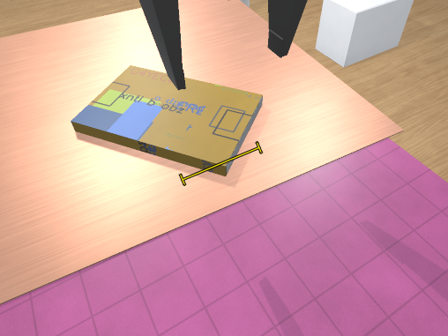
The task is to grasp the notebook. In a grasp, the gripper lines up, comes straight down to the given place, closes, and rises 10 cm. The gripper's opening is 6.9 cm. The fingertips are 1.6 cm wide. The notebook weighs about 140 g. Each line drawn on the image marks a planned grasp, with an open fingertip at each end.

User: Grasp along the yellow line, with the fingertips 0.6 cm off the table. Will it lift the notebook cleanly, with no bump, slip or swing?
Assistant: No.
